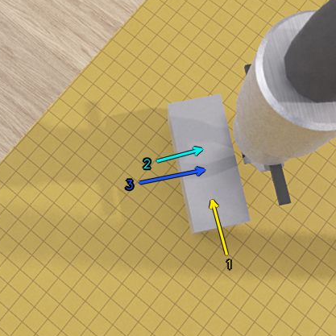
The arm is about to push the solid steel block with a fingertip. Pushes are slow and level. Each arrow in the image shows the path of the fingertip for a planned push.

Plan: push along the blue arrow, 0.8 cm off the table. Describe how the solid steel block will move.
It slides along with almost no turn.
